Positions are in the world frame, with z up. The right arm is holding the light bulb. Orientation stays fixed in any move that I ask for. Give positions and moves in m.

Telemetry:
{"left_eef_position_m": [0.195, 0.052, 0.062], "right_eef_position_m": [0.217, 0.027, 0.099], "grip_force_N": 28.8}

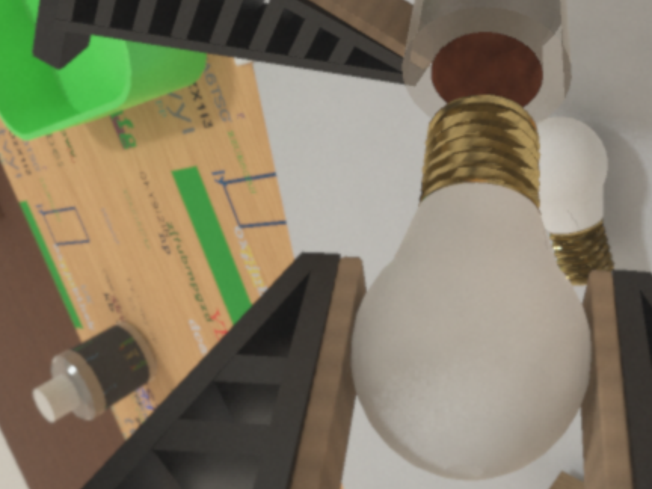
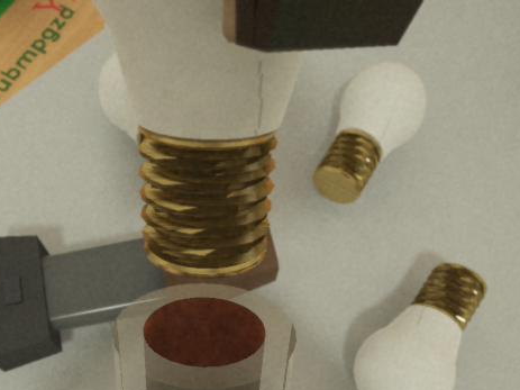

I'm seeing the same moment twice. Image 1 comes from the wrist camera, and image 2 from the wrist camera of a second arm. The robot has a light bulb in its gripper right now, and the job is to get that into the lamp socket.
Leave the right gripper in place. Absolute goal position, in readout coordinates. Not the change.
[0.217, 0.027, 0.099]
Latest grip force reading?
28.8 N
